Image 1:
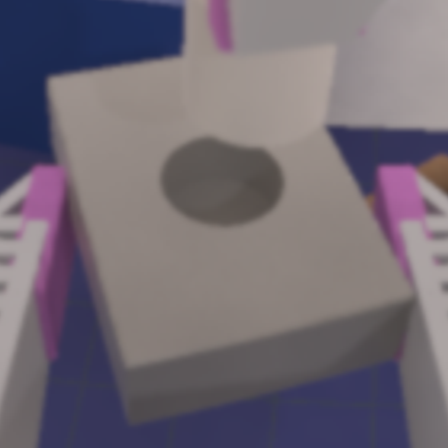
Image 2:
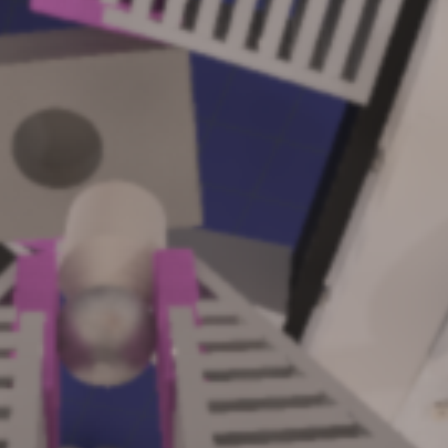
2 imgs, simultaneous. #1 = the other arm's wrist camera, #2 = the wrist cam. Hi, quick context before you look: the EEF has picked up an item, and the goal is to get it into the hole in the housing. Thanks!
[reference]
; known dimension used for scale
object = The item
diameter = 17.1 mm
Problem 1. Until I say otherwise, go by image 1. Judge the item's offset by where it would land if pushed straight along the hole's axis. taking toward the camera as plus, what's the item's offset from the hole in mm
+11.8 mm
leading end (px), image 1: [255, 101]
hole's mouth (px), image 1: [222, 178]
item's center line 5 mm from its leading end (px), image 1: [258, 68]
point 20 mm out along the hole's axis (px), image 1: [230, 76]
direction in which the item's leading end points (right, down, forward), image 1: [-0.05, 0.79, 0.61]
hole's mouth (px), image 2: [57, 149]
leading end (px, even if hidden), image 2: [117, 221]
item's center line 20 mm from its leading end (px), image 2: [110, 290]
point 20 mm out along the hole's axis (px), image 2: [49, 202]
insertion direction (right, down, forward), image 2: [0.04, -0.46, 0.89]
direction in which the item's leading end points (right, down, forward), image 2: [0.08, -0.45, 0.89]
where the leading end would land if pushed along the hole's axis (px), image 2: [118, 149]
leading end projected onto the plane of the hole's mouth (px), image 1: [240, 242]
